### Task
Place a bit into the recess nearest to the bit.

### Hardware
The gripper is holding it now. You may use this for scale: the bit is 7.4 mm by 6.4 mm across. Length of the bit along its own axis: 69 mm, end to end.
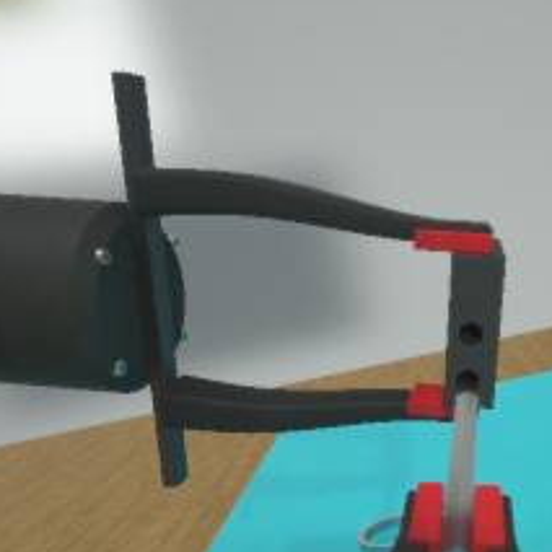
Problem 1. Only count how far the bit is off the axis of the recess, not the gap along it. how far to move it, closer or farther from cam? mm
closer, 3 mm

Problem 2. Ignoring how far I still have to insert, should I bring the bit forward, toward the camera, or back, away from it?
I should bring it forward.

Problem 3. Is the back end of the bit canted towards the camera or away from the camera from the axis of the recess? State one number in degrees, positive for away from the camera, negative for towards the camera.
8.7

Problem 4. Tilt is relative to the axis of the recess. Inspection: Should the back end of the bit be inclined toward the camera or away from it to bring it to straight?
The back end should be inclined 8.7° toward the camera.

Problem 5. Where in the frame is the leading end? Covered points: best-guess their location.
[467, 401]

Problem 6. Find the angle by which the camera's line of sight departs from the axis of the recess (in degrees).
18.2°

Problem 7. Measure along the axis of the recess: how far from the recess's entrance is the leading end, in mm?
Can't tell exactly at this size: probably 0 to 16 mm. A closer look would help.

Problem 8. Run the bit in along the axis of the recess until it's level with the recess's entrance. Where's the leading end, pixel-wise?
[467, 390]

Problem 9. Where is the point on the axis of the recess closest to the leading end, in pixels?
[467, 391]
